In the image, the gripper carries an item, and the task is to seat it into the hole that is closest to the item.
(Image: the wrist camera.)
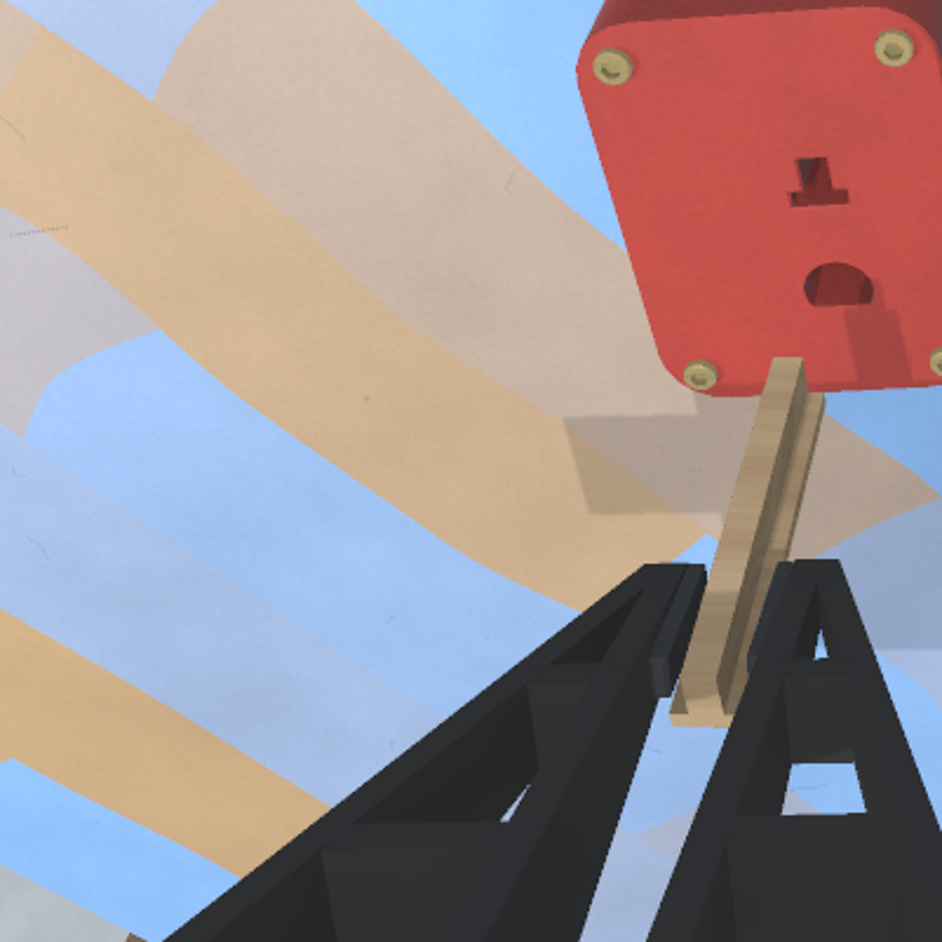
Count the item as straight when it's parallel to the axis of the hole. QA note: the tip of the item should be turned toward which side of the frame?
Left
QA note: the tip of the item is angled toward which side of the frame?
Right
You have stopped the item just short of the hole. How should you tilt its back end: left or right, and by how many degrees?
Right, 2°
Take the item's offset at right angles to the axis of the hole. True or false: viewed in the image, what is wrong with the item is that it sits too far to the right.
True
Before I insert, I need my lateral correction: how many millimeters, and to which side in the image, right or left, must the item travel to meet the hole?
2 mm, left
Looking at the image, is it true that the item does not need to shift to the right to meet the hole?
Yes
